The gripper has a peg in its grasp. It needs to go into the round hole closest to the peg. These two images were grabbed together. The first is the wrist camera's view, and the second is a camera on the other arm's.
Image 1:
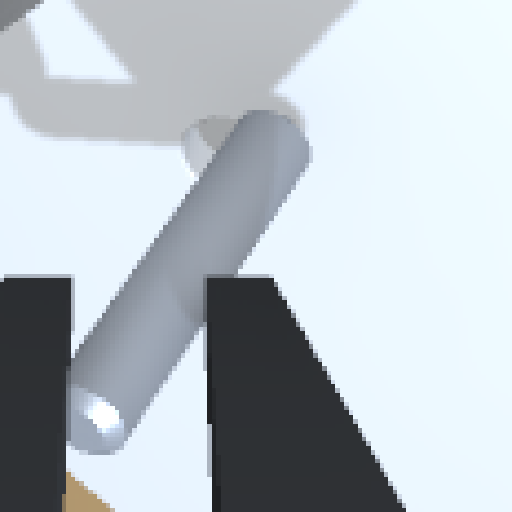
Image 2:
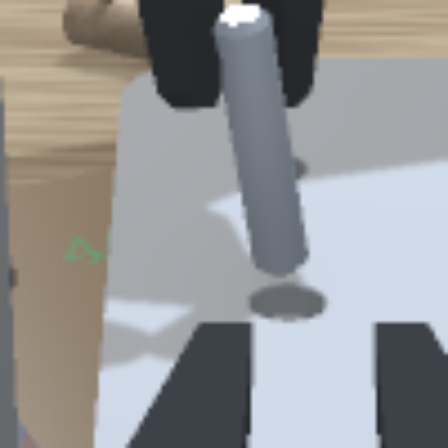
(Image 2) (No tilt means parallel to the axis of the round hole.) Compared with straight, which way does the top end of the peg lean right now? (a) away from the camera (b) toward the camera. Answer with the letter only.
b
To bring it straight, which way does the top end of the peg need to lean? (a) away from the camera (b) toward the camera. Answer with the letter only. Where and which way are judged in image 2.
a
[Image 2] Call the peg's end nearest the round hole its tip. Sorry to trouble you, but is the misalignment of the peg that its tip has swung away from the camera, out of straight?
Yes
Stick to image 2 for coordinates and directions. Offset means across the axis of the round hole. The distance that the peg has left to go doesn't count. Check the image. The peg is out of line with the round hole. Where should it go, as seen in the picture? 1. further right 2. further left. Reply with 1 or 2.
1
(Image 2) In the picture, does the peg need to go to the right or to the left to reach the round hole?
It needs to go to the right.
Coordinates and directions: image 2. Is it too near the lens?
No
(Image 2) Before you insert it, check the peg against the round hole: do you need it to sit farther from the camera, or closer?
Closer
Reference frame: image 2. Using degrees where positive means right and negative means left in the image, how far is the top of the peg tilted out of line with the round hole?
-8°
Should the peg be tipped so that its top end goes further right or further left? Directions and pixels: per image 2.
right
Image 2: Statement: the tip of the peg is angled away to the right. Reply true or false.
true
